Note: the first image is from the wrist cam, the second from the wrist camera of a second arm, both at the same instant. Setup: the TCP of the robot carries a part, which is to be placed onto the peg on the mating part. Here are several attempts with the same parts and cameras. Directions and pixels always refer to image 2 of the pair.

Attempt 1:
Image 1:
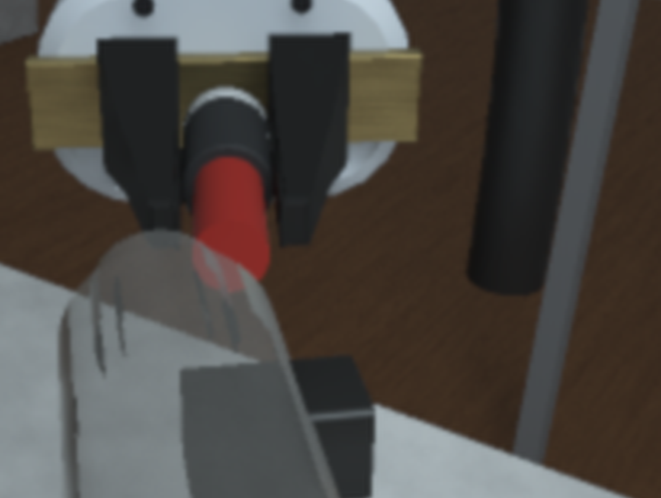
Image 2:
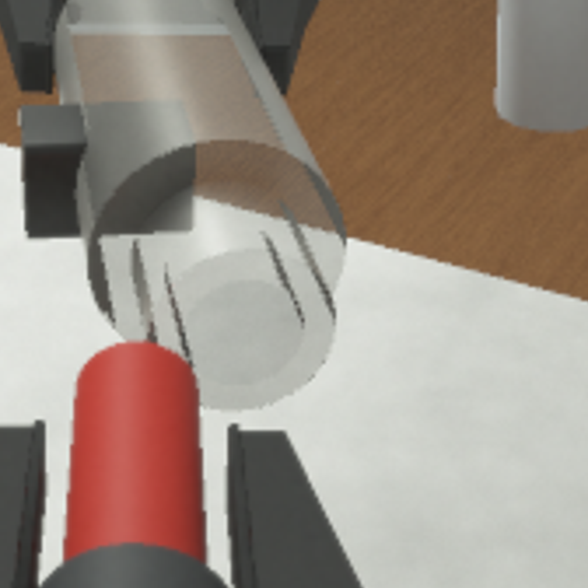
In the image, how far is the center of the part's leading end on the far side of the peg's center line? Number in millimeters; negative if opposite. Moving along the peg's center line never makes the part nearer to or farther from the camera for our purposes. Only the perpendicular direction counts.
1

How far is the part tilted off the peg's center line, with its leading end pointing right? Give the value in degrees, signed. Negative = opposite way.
7

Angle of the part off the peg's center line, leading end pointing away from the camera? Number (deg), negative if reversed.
-1
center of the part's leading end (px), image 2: (243, 333)
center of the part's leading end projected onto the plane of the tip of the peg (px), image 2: (249, 397)

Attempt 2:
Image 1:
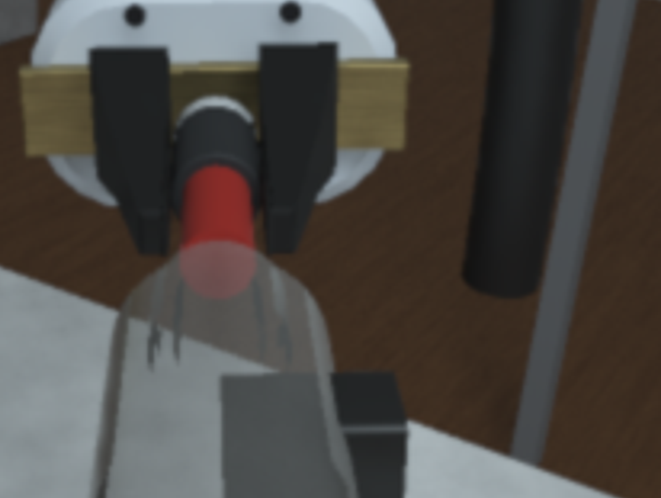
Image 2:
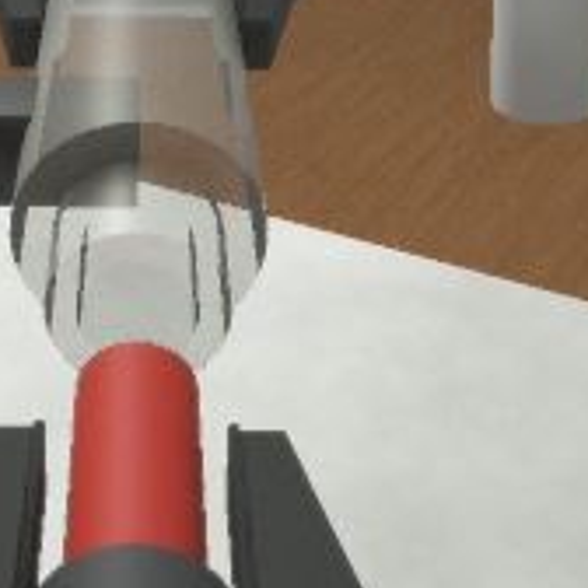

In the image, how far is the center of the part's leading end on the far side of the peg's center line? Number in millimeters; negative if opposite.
0

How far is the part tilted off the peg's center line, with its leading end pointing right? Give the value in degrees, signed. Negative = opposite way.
0

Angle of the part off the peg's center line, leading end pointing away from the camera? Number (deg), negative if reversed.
0
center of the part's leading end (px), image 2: (137, 314)
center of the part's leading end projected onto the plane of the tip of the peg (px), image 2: (136, 392)

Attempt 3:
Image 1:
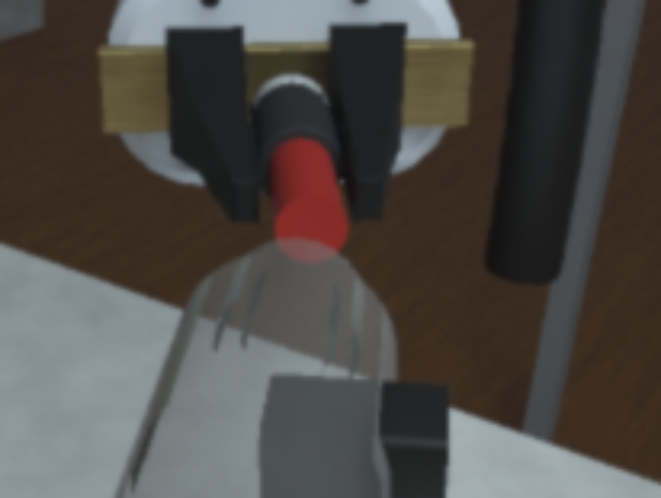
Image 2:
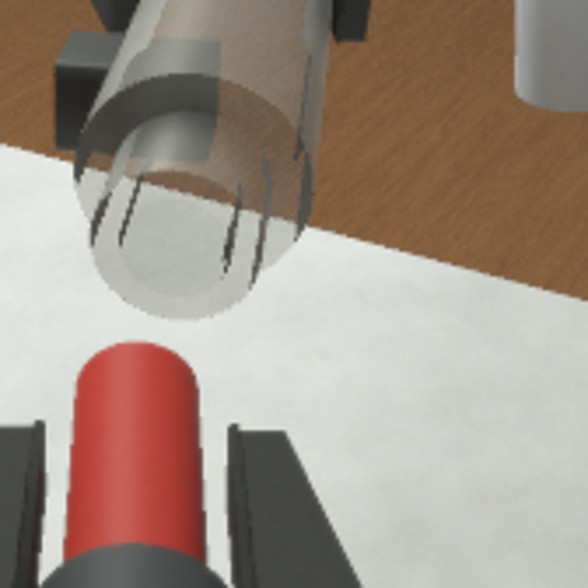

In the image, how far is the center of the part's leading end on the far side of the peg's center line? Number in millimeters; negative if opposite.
0

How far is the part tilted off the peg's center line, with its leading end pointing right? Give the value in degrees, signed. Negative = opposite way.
-9

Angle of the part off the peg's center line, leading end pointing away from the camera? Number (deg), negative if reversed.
-1
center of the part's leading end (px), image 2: (174, 248)
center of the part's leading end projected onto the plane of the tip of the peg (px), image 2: (179, 391)

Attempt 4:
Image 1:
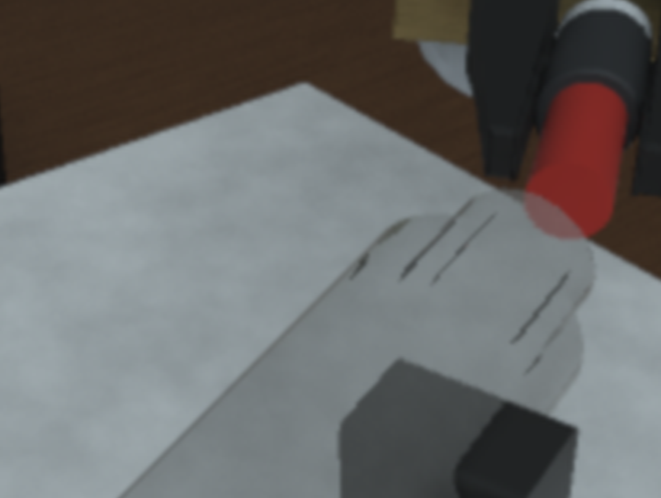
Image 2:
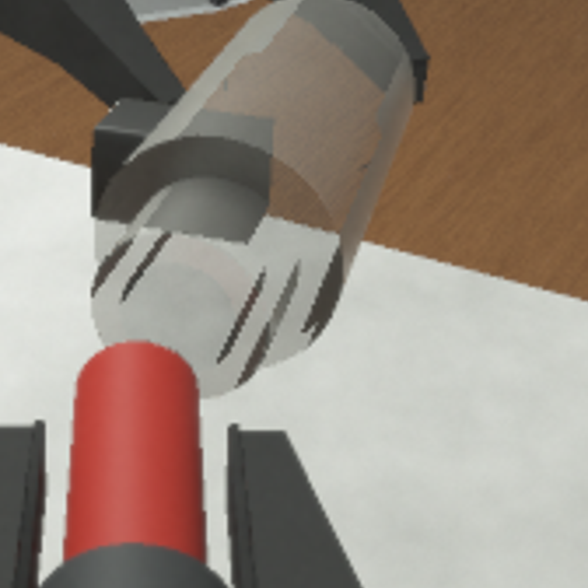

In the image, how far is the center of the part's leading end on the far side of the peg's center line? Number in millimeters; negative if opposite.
1

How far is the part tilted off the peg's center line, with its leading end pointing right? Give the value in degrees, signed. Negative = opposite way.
-18

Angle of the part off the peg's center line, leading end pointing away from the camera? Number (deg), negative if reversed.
-7
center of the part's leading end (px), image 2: (177, 317)
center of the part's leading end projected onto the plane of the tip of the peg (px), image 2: (180, 401)

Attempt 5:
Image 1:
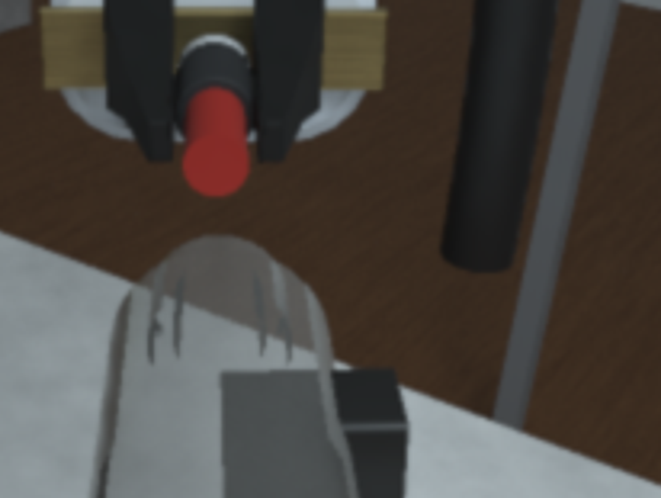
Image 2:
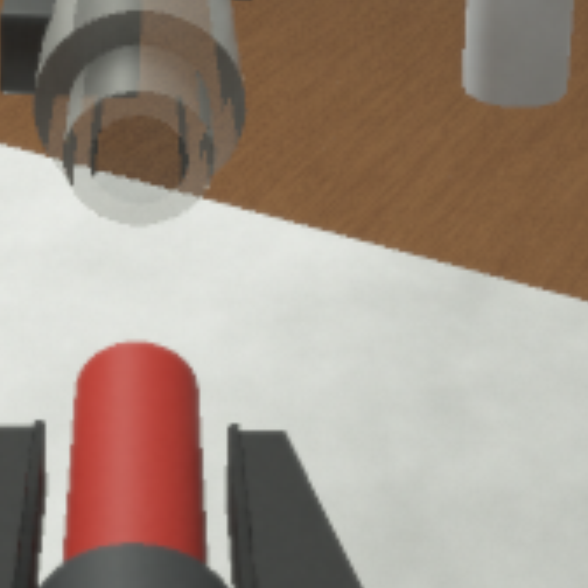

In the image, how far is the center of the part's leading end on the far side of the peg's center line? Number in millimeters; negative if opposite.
2

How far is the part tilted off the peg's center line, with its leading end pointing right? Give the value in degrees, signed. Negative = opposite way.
0

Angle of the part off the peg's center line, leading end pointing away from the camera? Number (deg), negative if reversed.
-1
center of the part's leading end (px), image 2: (138, 160)
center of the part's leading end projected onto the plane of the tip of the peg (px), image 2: (136, 406)
